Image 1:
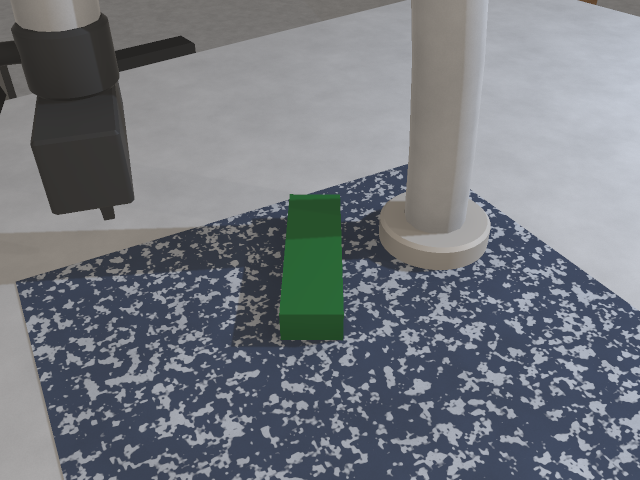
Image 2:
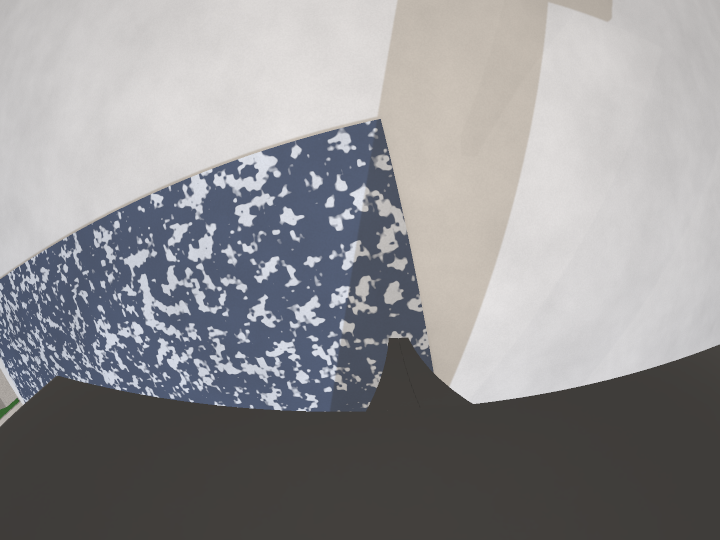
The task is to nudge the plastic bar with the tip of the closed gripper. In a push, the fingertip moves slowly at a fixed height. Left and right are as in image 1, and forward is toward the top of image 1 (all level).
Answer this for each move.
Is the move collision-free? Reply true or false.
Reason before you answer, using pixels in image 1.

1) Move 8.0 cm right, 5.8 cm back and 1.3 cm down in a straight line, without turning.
Path of the gripper's tip: [109, 217] to [205, 279]
Height above the table: 4.2 cm to 2.9 cm
Nothing is in the way.
Answer: true
